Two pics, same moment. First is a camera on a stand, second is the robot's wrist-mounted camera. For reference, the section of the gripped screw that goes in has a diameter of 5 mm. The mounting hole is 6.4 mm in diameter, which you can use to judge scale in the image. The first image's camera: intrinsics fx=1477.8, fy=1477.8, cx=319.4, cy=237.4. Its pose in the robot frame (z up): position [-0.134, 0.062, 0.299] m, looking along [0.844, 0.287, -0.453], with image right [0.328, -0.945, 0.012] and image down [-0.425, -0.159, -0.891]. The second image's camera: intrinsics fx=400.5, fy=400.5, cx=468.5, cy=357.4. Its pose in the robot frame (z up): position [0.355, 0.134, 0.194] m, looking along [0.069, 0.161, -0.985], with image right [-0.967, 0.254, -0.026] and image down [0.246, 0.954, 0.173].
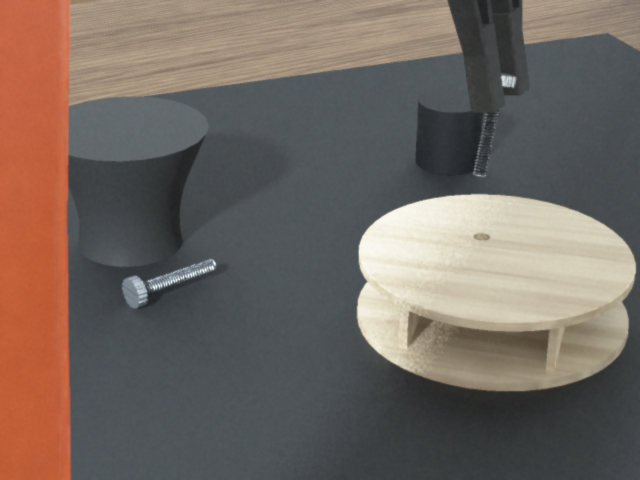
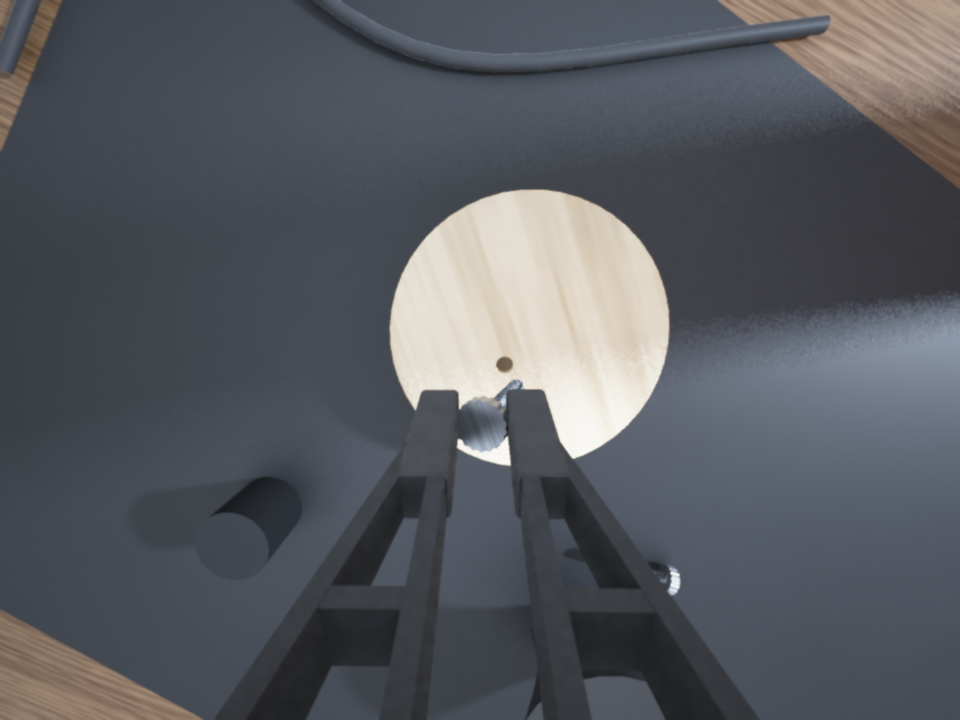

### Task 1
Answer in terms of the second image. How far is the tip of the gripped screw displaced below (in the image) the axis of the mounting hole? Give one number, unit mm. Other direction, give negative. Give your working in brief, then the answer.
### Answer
Tip at (516, 386), mounting hole at (504, 365)
Gap along the axis ≈ 25.6 mm
Pushed straight in, it lands at (510, 369)
Its miss has a component of 4.4 px down in the image
Scale that way ≈ 2.67 px/mm
Offset = 4.4 / 2.67 = 1.6 mm
=> 1.6

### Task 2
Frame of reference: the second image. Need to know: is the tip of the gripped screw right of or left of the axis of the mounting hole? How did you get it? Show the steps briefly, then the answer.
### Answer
Tip at (516, 386), mounting hole at (504, 365)
Gap along the axis ≈ 25.6 mm
Pushed straight in, it lands at (510, 369)
Its miss has a component of 5.8 px right
Scale that way ≈ 2.73 px/mm
Offset = 5.8 / 2.73 = 2.1 mm
=> right
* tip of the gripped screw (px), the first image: (479, 175)
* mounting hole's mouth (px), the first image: (481, 236)
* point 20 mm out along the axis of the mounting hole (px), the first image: (485, 188)
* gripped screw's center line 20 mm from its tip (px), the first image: (490, 121)
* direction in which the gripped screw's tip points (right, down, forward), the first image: [-0.18, 0.96, 0.21]
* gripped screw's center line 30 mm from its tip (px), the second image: (489, 415)
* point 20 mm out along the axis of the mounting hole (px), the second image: (508, 377)
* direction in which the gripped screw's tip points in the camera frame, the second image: [0.32, -0.16, 0.93]
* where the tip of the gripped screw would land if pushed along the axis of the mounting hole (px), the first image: (475, 237)

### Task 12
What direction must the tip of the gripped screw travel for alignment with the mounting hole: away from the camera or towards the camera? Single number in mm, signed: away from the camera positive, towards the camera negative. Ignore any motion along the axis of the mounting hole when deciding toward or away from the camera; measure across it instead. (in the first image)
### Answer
1.2

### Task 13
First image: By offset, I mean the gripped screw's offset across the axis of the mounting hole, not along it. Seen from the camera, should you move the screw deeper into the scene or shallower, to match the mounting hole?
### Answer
Deeper
